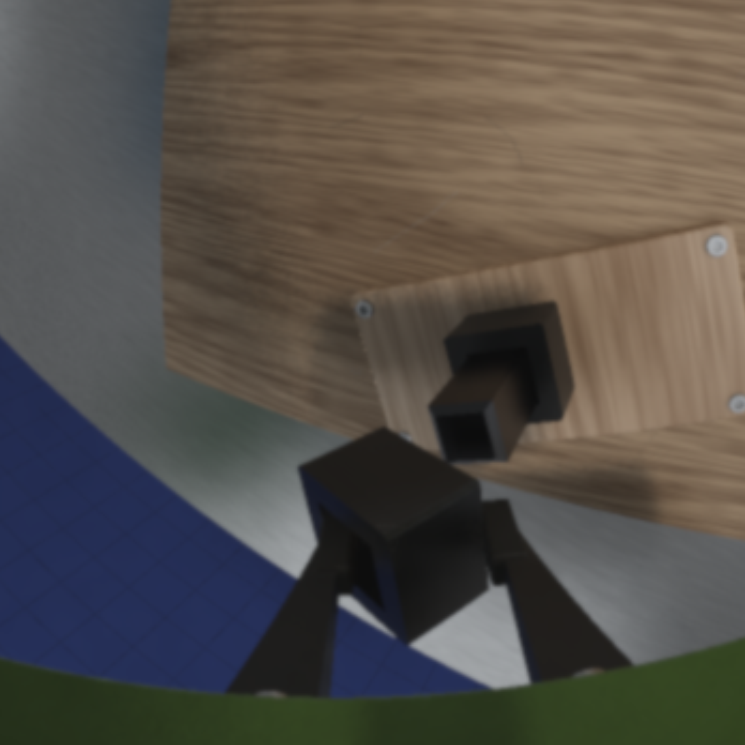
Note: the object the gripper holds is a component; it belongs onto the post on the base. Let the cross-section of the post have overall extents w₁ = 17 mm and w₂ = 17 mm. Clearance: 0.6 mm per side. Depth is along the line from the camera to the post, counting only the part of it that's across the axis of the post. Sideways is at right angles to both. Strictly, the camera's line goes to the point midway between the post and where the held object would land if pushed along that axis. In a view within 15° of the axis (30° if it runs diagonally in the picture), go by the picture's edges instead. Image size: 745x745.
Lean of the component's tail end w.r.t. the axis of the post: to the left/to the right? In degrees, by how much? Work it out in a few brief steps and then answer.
Leading end at (435, 508)
10 mm back along its center line: (397, 530)
If it were straight, that would be at (417, 536)
The difference has a component of 19.3 px to the left
At about 5.01 px/mm, that's 19.3 / 5.01 = 3.9 mm
Its tail end leans asin(3.9 / 10) = 23° that way, so its leading end points to the right
So: 23 deg left
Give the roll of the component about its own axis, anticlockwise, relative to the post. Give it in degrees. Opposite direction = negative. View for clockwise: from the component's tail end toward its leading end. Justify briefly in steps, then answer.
Across its leading end, its midline runs from (391, 479) to (486, 541)
Matched to the post, that would run from (394, 491) to (484, 528)
So it's rolled about 12° clockwise
So: -12
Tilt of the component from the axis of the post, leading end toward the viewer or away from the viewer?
toward
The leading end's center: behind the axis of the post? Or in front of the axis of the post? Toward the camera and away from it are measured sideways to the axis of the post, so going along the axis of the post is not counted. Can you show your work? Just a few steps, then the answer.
Leading end at (435, 508), post at (464, 438)
Gap along the axis ≈ 24.8 mm
Pushed straight on, it lands at (471, 451)
Its miss has a component of 7.4 px away from the viewer
Scale that way ≈ 3.37 px/mm
Offset = 7.4 / 3.37 = 2.2 mm
So: behind
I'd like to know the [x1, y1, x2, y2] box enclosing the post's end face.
[433, 412, 496, 462]
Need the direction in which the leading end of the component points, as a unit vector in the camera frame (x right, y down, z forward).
[0.77, -0.23, 0.60]
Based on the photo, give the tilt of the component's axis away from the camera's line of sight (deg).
63
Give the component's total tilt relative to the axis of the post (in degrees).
29
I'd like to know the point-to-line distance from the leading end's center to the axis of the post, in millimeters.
3.9
